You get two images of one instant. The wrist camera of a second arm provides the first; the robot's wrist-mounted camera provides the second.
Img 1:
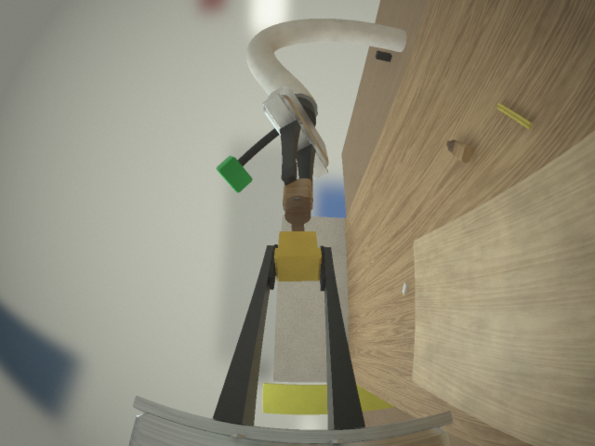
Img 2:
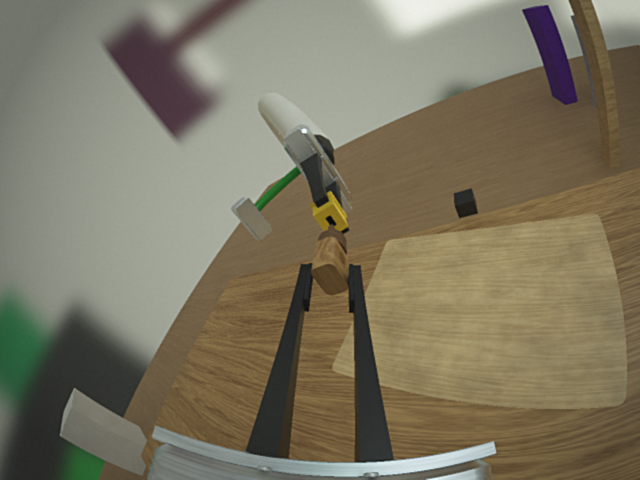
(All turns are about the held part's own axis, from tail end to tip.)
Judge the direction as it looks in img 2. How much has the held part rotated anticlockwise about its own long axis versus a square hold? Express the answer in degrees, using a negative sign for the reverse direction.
27.4

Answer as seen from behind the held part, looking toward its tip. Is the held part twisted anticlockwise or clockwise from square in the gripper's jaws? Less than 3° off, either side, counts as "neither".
anticlockwise

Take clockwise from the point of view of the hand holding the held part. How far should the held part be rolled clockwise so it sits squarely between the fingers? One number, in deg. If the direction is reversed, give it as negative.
27.4
